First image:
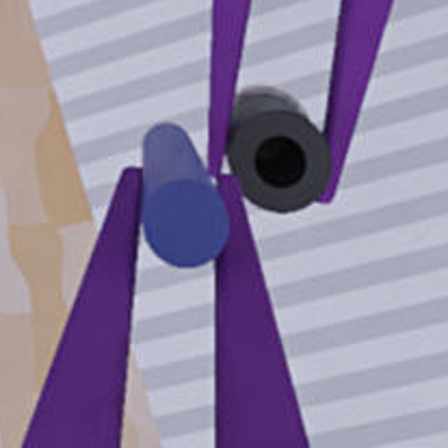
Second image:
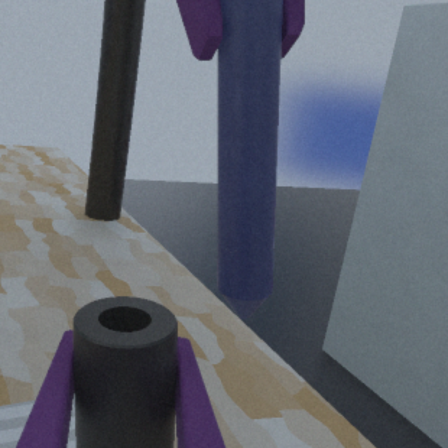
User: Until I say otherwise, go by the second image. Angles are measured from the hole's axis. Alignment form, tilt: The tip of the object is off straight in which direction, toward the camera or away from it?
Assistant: The tip is off straight by 2.9° away from the camera.

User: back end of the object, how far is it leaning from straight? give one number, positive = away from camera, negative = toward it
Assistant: -2.9°

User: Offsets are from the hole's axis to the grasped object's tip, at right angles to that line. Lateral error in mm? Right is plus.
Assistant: 22.1 mm

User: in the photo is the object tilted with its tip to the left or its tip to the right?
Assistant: right
